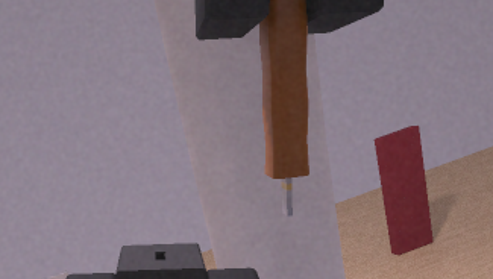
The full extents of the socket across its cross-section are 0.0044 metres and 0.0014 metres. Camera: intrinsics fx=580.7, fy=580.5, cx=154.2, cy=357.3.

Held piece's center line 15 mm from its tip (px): (284,112)
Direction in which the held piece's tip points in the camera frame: [0.12, 0.92, 0.38]
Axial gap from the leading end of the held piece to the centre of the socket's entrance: 4 mm
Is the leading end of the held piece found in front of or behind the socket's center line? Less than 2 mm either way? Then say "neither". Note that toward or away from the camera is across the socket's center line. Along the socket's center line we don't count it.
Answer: Behind
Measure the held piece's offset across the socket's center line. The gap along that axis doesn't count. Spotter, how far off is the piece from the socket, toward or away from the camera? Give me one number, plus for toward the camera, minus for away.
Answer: -9 mm
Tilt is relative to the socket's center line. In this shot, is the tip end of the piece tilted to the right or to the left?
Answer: It's tilted to the right.
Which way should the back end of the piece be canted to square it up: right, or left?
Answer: It should be canted right.
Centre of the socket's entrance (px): (160,255)
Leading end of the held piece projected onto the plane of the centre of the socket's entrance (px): (286,240)
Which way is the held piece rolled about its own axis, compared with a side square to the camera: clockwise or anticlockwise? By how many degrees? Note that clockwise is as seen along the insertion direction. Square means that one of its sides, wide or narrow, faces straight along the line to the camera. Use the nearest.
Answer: Unclear from this view: somewhere between 13 degrees clockwise and 16 degrees anticlockwise. I'd look again from closer, or from another side.
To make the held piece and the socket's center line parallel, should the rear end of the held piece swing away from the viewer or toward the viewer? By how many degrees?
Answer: Toward, 1 degree
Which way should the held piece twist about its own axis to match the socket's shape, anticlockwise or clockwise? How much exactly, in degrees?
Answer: Hard to tell from this view: somewhere between 22 degrees clockwise and 7 degrees anticlockwise. I'd look again from closer, or from another side.
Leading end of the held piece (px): (287,214)
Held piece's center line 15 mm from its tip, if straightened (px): (293,111)
